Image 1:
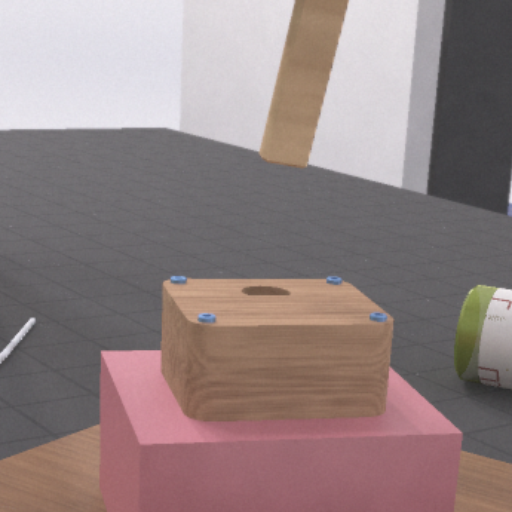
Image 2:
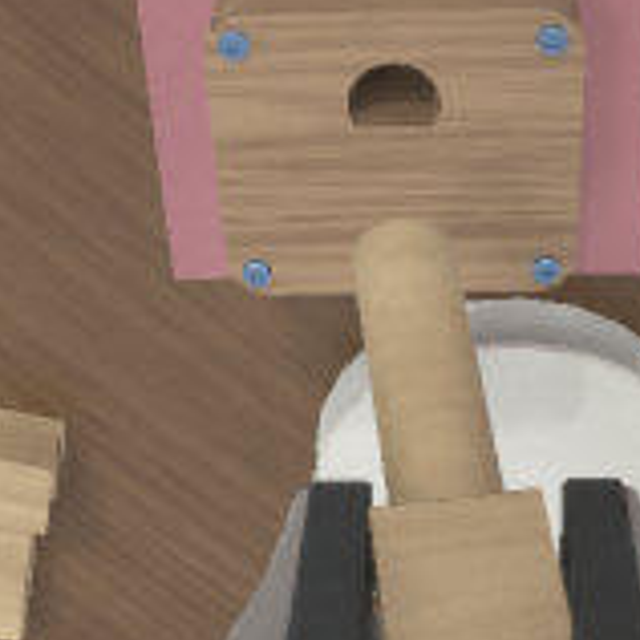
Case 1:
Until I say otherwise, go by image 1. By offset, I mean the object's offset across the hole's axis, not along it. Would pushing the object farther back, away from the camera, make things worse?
No
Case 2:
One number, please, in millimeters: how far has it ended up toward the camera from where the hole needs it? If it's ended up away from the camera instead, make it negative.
+1.3 mm
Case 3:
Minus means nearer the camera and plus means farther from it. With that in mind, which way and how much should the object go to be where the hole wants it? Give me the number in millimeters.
+1.3 mm
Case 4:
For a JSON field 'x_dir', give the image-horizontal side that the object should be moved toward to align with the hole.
left
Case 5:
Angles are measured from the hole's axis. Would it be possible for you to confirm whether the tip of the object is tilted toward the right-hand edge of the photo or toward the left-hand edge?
It is tilted toward the left-hand edge.
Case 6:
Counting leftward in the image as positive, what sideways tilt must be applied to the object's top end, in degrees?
10.3°
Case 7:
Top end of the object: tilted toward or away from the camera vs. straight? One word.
toward
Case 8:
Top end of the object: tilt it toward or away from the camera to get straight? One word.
away
